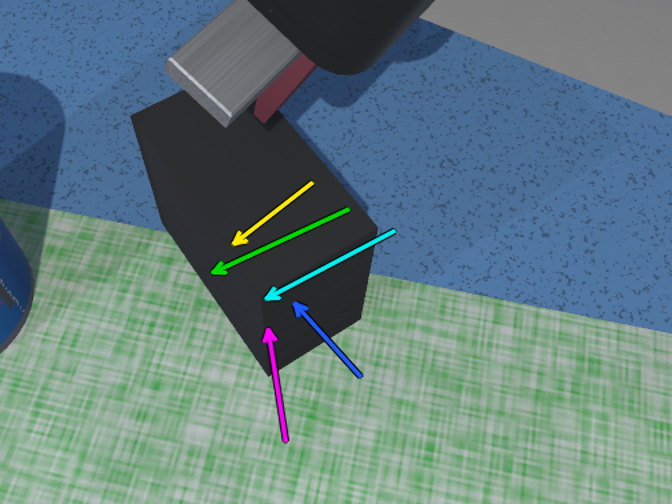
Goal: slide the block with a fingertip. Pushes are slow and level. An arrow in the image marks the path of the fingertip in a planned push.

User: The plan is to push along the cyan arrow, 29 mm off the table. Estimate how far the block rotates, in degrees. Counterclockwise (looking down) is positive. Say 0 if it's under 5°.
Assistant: -39
